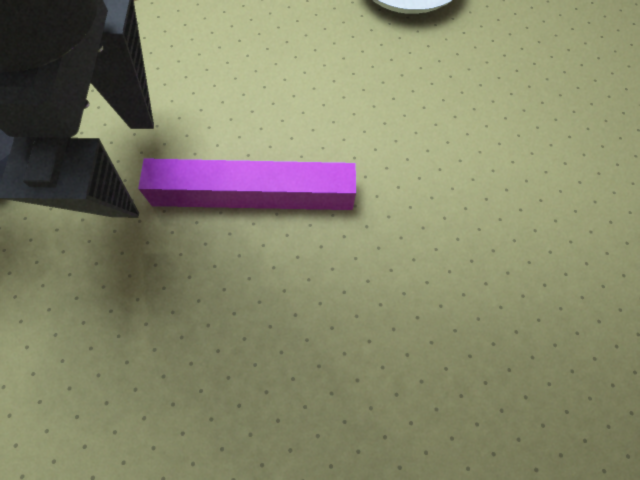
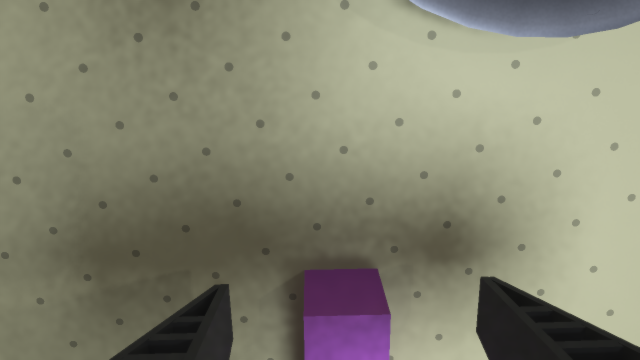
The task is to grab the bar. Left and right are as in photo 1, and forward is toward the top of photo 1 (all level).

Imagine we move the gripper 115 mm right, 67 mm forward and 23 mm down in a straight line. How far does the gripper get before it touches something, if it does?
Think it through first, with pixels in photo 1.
Path of the gripper's tip: (134, 169) to (307, 110)
Height above the table: 29 mm to 6 mm
After 37 mm, a finger hits the bar at (194, 189).
Answer: About 37 mm
